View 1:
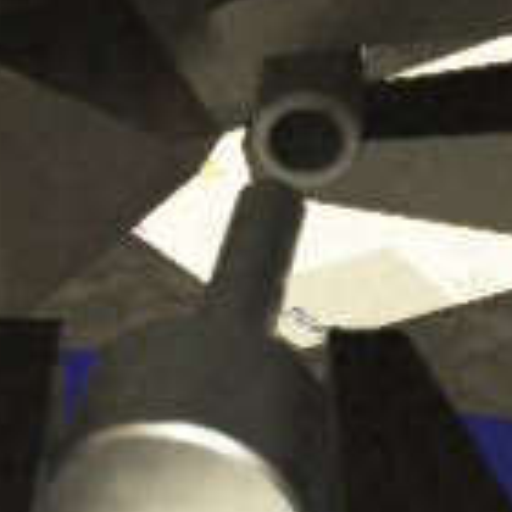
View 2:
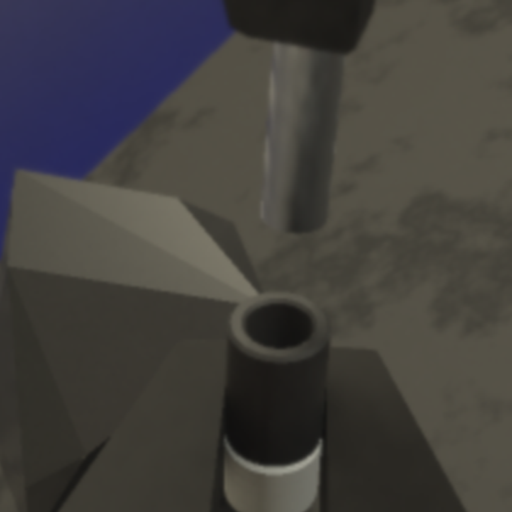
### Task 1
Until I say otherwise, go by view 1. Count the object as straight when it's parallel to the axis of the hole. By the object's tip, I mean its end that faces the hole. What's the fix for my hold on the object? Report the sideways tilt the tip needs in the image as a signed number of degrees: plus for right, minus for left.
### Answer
-5.8°
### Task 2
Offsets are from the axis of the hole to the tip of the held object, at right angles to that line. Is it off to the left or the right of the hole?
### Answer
left
